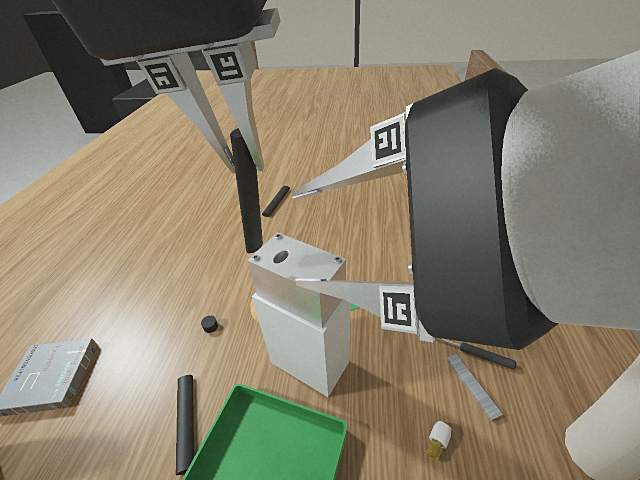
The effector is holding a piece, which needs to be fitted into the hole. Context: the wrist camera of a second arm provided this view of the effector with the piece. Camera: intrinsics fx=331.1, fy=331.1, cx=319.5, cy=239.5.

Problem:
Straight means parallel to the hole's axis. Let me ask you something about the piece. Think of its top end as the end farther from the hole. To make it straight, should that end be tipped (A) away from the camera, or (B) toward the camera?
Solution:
A
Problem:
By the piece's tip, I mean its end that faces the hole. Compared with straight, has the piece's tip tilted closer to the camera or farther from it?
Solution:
Farther from the camera.
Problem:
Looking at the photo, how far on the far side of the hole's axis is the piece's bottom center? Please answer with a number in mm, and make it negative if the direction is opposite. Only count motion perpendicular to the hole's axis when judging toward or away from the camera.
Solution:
-9.4
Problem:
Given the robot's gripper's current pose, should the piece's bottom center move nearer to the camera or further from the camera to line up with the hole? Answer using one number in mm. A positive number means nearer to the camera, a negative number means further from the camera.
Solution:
-9.4
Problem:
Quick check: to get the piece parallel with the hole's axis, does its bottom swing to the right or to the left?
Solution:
right
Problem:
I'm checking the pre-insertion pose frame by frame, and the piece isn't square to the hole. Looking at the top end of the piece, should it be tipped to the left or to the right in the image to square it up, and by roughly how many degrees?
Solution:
To the left, about 5°
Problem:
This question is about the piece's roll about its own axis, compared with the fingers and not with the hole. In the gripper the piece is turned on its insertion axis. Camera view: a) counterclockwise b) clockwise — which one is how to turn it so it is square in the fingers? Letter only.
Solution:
a
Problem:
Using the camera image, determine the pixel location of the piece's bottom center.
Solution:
(254,246)
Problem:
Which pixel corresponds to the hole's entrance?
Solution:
(281,256)
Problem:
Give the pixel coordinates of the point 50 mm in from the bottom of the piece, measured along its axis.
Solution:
(249,197)
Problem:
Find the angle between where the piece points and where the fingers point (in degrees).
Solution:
16°
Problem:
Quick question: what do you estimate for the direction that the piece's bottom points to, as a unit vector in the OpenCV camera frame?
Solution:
[-0.06, 0.71, 0.71]
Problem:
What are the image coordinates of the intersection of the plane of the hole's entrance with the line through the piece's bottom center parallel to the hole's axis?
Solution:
(259,268)
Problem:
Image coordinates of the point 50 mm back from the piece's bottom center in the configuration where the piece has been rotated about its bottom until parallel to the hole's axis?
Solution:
(242,194)
